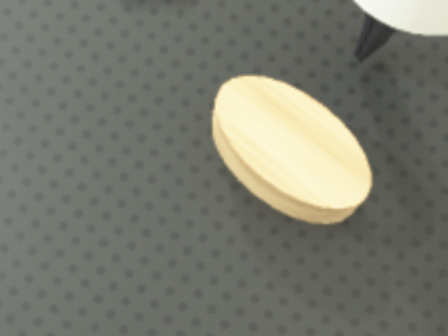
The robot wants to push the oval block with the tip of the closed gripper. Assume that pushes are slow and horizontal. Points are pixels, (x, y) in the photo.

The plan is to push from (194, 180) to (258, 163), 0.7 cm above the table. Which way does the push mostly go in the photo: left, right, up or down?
right

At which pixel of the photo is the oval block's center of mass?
(287, 151)

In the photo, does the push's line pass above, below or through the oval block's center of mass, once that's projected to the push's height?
Through it

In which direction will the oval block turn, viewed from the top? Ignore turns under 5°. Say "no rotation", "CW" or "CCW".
no rotation
